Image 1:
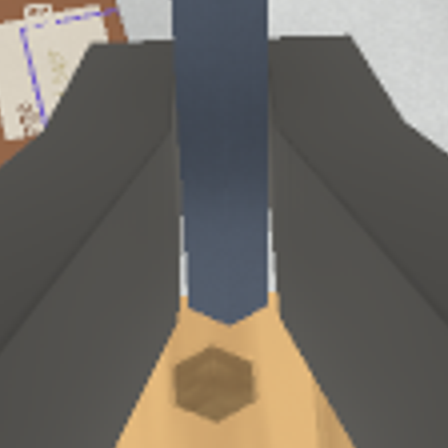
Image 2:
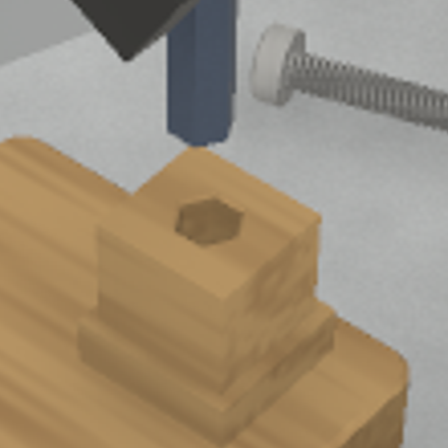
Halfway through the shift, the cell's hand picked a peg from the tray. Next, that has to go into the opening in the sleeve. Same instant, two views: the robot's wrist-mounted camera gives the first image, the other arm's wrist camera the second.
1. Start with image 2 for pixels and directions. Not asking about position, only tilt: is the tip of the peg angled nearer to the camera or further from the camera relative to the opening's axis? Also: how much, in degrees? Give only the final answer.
0.0°

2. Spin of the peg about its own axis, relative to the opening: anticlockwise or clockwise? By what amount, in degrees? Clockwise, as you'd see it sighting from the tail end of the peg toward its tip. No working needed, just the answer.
1.9° clockwise
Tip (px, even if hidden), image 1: (227, 291)
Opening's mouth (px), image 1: (213, 380)
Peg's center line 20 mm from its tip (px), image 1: (224, 156)
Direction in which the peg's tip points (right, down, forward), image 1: [0.01, 0.71, 0.71]
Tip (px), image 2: (201, 127)
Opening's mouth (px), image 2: (208, 219)
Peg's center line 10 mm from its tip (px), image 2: (201, 59)
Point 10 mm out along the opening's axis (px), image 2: (209, 157)
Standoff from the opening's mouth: 16 mm
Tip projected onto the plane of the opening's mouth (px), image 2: (199, 226)
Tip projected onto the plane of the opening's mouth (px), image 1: (230, 380)

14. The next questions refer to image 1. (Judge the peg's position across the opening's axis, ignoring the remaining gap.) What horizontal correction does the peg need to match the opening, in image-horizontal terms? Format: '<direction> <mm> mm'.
left 2 mm

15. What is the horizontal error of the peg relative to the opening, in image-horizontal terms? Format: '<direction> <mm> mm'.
right 2 mm
